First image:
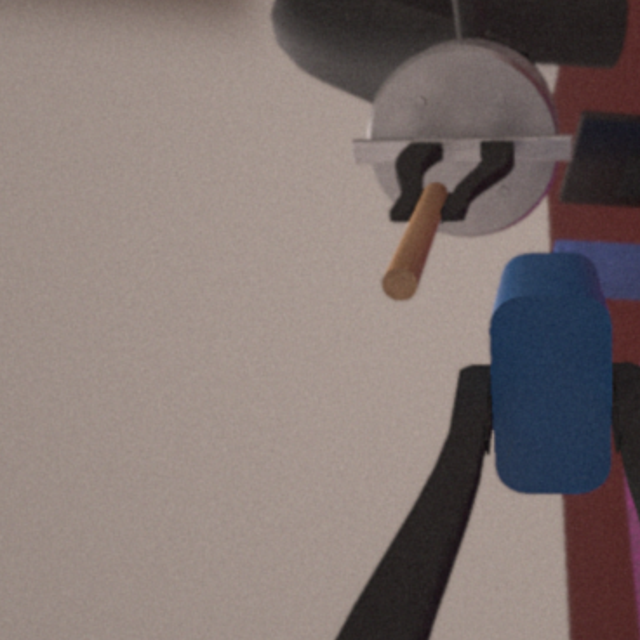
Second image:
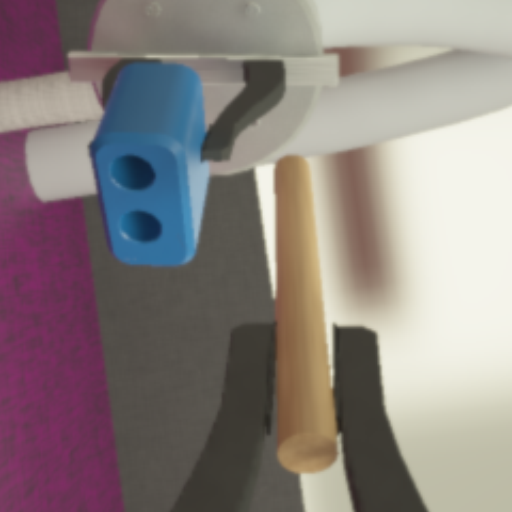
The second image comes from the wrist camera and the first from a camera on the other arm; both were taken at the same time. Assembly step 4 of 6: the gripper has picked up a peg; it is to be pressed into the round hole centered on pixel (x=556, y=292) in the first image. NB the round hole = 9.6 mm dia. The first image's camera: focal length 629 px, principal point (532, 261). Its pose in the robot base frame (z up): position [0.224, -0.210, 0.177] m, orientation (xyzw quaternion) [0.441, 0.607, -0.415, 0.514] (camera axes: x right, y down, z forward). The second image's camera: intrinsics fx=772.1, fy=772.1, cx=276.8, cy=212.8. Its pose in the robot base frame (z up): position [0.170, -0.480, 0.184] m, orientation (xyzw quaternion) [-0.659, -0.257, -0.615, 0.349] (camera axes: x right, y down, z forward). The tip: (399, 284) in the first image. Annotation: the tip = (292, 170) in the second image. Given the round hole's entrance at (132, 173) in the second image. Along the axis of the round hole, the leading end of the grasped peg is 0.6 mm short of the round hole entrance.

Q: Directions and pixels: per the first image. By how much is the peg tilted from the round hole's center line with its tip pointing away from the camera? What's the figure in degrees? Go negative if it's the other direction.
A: 5
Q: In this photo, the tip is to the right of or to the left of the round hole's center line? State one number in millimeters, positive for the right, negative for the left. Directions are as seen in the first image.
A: -33.3
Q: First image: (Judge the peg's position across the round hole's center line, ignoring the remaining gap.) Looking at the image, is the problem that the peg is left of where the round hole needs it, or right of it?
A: It's left of it.
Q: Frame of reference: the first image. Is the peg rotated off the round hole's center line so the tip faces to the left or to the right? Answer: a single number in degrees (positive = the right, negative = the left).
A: 5
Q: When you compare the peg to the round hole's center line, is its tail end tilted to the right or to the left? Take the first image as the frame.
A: left
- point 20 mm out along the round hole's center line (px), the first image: (554, 267)
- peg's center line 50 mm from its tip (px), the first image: (427, 216)
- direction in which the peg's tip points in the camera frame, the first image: [0.03, 0.37, -0.93]
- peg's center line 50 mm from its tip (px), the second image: (300, 325)
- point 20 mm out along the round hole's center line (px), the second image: (113, 234)
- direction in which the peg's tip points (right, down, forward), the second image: [-0.01, -0.54, 0.84]
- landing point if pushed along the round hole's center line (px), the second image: (292, 169)
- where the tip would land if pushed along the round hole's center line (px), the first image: (399, 285)
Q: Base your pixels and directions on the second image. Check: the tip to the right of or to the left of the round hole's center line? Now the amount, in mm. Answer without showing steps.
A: right, 33.8 mm
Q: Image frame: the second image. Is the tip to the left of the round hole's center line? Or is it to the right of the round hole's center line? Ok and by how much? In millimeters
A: right, 33.8 mm
